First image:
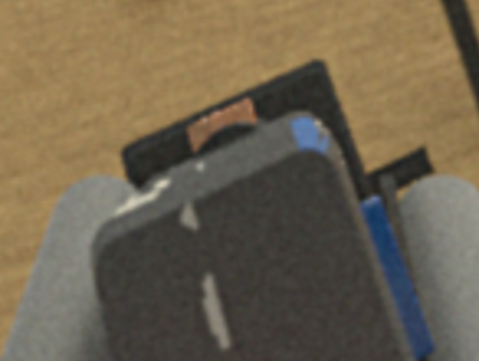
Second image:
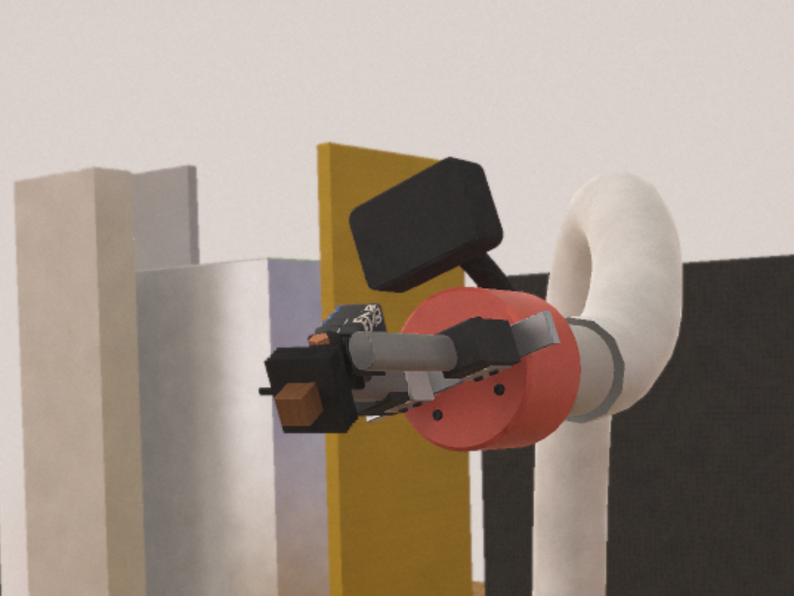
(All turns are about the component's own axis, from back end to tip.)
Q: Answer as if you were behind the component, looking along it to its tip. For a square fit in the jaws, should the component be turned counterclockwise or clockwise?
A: Clockwise
